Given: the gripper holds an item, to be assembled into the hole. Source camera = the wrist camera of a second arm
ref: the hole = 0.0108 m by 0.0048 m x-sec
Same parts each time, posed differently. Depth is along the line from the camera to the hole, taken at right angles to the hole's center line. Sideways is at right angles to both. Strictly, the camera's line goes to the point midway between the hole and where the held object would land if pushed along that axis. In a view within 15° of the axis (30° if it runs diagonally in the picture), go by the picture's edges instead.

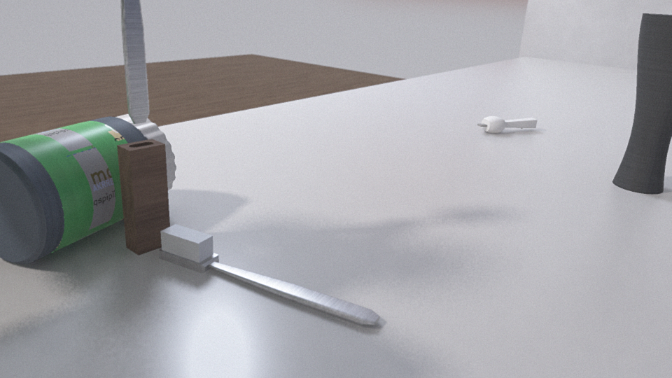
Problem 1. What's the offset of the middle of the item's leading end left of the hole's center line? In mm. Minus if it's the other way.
0

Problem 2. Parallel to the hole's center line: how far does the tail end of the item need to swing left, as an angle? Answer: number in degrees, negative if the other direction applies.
0

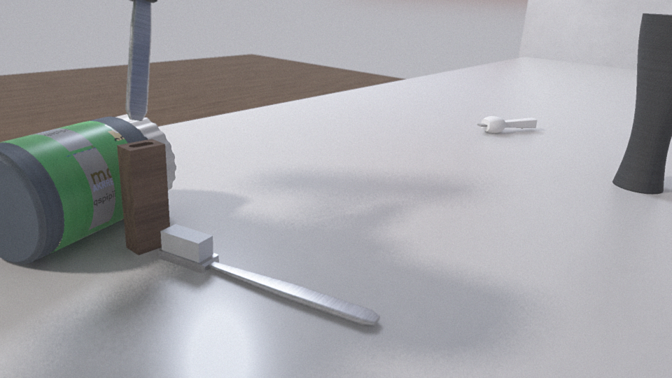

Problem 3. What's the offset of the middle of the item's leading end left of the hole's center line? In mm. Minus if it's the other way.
+1

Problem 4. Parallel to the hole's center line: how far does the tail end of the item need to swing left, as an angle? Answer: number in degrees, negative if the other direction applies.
+7

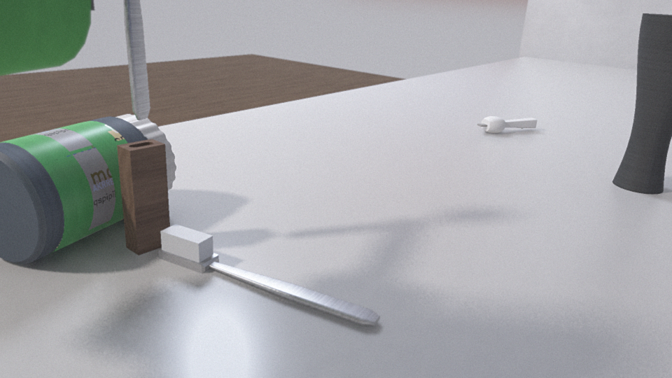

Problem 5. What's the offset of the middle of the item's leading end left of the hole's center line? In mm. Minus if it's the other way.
-1

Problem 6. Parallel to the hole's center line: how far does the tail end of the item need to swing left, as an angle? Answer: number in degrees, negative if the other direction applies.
-1

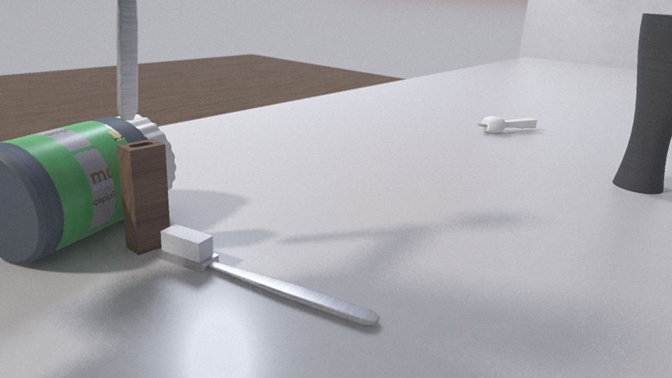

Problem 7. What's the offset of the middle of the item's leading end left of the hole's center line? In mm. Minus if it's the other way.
+5

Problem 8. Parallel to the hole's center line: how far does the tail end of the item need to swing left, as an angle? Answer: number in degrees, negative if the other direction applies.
+4

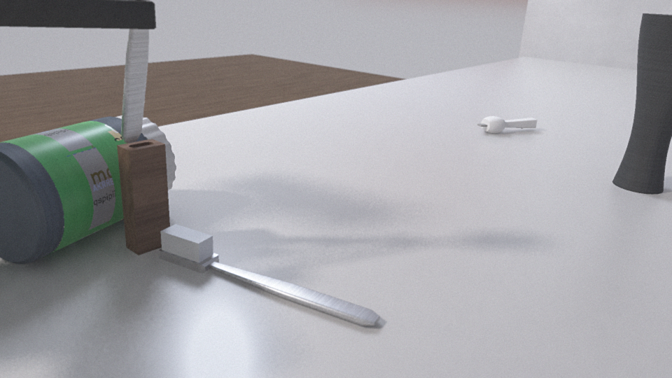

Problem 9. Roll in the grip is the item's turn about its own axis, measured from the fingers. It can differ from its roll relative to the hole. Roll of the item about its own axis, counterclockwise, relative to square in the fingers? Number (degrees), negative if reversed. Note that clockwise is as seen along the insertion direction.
+29

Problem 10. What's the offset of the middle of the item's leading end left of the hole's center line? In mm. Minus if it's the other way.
+4

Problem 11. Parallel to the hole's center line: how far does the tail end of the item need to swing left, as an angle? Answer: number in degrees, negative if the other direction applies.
+7

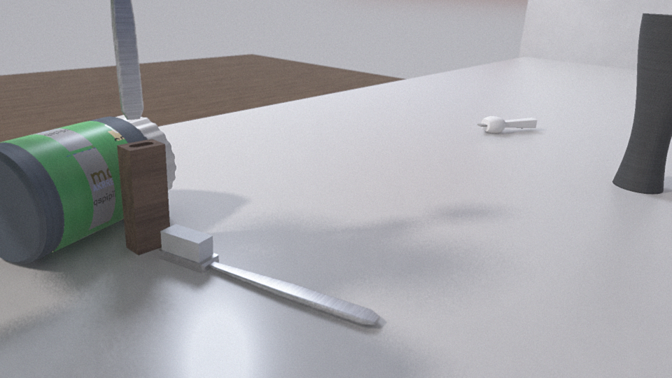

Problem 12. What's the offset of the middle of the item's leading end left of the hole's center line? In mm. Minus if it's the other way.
+2

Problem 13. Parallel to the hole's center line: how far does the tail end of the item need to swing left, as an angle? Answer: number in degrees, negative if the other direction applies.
-1

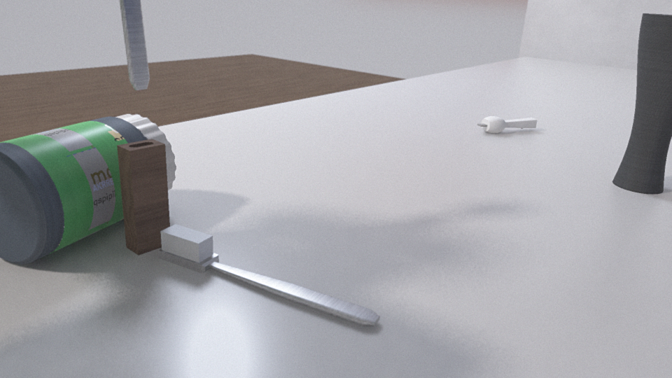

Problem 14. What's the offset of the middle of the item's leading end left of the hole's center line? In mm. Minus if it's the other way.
-1

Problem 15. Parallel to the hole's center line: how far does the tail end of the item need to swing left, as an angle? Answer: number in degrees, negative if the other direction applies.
-3

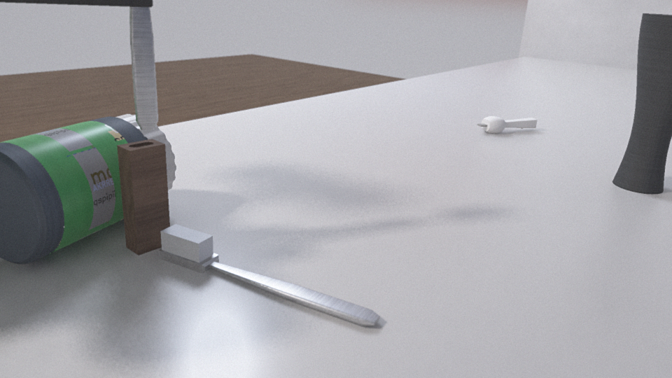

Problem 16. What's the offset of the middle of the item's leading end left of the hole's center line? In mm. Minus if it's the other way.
-3

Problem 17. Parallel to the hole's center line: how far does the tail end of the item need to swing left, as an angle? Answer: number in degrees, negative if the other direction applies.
0
